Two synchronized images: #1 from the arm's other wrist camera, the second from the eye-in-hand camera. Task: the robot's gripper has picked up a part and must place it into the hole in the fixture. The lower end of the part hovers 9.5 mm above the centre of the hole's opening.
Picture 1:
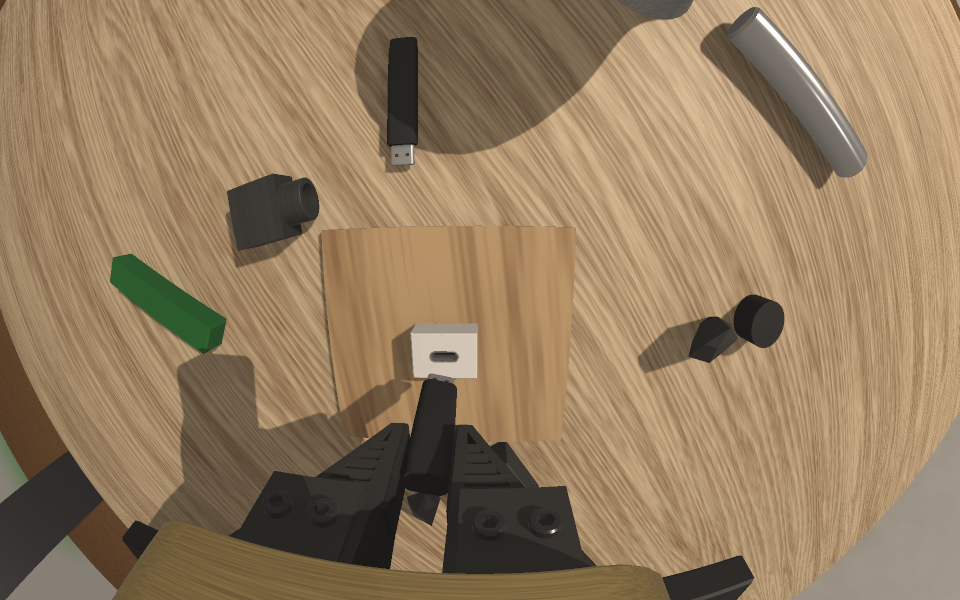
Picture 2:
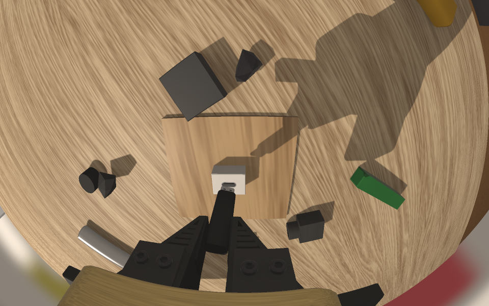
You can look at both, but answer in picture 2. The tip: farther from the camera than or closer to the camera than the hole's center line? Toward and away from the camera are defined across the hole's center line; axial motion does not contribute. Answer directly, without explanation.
Closer
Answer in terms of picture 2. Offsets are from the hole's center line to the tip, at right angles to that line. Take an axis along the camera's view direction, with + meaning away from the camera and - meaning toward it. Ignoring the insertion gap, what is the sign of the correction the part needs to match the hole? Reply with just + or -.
+
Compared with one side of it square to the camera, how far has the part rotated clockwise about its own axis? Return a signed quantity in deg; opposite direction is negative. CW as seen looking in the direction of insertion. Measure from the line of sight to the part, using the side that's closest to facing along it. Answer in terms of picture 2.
1
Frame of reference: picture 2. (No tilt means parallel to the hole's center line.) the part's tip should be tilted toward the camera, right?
yes
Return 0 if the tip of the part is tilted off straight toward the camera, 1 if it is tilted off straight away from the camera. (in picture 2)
1
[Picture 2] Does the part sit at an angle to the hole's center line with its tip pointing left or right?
Right
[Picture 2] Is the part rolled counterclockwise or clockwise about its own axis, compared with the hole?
Clockwise
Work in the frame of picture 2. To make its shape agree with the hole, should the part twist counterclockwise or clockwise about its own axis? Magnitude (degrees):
13° counterclockwise
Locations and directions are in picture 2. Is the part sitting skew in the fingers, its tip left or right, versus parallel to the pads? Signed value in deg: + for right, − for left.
2
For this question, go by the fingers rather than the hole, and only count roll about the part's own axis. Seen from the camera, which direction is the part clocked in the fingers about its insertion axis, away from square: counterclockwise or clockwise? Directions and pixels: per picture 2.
clockwise
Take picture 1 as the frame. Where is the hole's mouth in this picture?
(444, 356)
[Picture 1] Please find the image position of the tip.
(440, 378)
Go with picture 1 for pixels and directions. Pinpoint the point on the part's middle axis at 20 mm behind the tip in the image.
(436, 412)
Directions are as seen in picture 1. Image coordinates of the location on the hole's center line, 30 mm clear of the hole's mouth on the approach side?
(433, 399)
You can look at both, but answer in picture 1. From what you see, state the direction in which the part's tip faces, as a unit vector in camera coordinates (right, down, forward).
[-0.03, -0.27, 0.96]
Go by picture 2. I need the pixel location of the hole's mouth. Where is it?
(228, 184)
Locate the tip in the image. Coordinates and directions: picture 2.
(227, 188)
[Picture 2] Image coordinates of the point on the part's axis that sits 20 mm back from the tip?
(223, 208)
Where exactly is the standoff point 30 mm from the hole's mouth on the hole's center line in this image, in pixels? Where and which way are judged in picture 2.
(224, 215)
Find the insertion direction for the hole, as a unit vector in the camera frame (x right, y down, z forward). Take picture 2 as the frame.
[0.00, -0.40, 0.92]
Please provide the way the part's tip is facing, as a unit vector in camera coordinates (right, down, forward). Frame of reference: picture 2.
[0.03, -0.36, 0.93]
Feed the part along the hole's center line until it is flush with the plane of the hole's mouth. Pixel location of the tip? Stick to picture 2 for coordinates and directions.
(228, 180)
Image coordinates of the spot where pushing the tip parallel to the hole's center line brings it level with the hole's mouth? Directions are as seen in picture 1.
(443, 366)
